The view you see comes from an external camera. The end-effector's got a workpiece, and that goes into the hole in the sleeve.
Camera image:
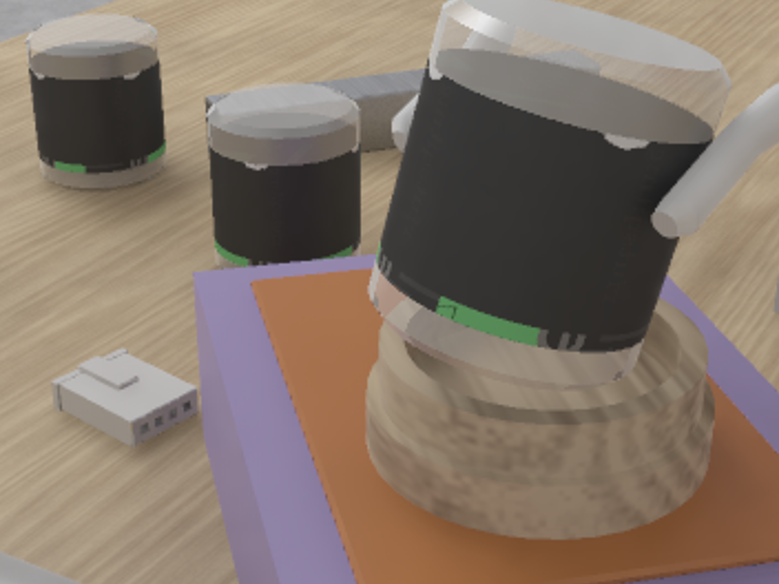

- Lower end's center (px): (498, 332)
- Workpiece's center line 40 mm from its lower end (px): (577, 69)
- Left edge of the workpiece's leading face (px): (379, 300)
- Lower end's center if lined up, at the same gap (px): (544, 285)
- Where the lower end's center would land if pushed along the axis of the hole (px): (495, 389)
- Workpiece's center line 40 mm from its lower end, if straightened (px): (509, 69)

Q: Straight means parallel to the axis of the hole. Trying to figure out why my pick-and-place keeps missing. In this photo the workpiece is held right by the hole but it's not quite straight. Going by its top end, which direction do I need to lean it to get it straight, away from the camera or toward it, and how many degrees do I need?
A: Toward the camera, 7.4°

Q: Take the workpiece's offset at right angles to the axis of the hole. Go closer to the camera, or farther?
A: Farther.

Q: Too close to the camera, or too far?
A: Too close.

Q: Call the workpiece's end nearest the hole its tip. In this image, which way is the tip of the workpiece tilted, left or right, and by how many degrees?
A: Left, 13.2 degrees
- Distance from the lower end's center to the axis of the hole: 18 mm
